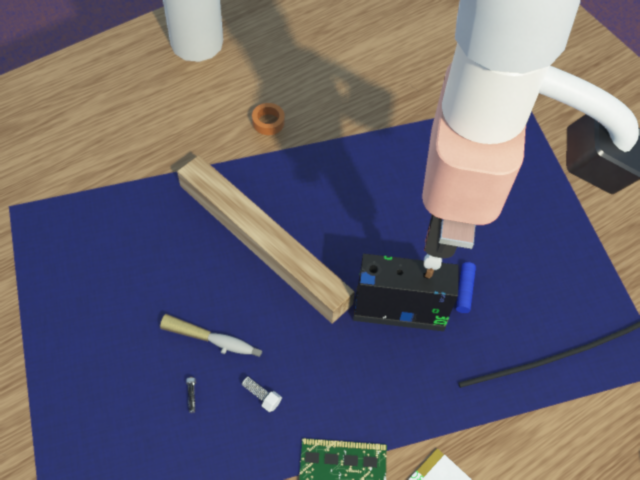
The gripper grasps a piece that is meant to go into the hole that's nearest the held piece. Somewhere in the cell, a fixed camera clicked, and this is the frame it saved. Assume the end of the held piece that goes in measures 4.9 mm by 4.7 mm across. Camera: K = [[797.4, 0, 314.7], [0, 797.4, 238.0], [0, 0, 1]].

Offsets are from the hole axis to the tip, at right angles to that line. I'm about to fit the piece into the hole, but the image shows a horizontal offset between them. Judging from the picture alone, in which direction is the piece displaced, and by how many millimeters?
Right, 1.5 mm.
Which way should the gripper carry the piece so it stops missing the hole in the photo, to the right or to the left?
It should carry it to the left.
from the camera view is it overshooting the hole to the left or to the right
to the right
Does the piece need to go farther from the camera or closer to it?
Farther from the camera, by 1.3 mm.
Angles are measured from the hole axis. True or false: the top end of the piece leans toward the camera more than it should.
False
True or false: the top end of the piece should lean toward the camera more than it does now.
True
